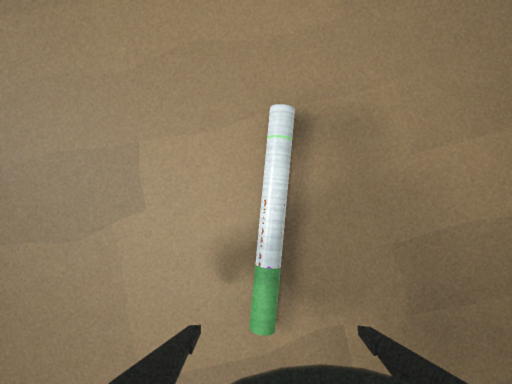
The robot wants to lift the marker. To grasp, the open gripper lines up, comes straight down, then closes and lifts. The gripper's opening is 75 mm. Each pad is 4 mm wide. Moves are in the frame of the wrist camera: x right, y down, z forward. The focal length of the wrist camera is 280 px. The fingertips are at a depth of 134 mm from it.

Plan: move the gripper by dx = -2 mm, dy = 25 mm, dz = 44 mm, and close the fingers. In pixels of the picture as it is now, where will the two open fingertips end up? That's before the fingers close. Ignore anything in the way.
(211, 334) and (330, 335)

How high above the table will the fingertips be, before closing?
5 mm

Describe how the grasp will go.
The fingers miss it, and close on air.

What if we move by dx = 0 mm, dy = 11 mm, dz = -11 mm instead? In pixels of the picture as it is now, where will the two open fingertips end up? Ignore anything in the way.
(196, 364) and (366, 366)

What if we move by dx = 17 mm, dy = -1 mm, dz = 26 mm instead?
(239, 305) and (370, 306)
